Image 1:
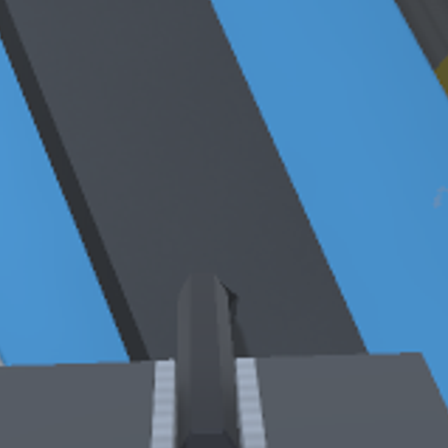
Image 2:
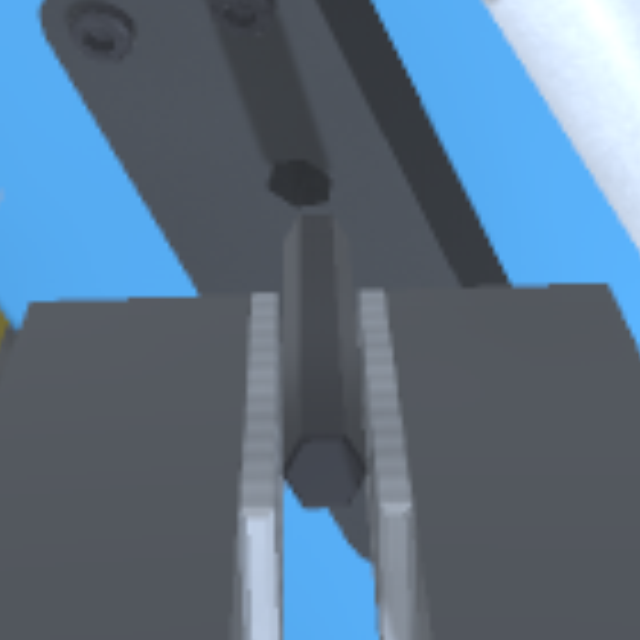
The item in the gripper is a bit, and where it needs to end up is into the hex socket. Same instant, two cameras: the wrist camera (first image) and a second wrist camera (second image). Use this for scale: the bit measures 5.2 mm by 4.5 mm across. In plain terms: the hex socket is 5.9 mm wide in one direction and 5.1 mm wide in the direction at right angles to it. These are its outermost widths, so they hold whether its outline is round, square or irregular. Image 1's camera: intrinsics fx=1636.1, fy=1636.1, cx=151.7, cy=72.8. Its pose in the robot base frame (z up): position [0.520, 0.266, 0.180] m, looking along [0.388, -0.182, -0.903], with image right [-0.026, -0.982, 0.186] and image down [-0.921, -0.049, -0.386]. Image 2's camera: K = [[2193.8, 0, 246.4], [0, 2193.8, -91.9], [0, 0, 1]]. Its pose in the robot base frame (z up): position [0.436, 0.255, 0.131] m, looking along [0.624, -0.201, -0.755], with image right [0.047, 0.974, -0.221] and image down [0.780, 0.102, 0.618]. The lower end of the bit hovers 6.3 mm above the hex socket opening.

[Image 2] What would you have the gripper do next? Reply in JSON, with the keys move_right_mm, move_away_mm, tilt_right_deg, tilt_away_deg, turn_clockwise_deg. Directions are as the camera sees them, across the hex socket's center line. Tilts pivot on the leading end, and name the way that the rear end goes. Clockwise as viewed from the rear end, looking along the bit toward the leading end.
{"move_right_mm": -2.5, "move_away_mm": 1.0, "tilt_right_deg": -5, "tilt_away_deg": 33, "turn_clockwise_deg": -18}
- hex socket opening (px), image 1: [214, 305]
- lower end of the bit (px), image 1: [202, 293]
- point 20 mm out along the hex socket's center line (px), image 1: [258, 253]
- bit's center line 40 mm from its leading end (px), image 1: [207, 426]
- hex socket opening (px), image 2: [299, 183]
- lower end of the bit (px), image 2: [316, 240]
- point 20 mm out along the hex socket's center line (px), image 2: [245, 373]
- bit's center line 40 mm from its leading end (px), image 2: [323, 429]
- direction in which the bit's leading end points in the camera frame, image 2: [0.02, -0.14, 0.99]
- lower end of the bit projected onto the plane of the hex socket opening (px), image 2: [331, 183]
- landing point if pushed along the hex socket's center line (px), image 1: [190, 308]

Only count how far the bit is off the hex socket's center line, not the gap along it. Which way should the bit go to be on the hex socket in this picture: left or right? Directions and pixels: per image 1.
right

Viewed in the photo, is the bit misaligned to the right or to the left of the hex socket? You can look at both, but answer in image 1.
Left
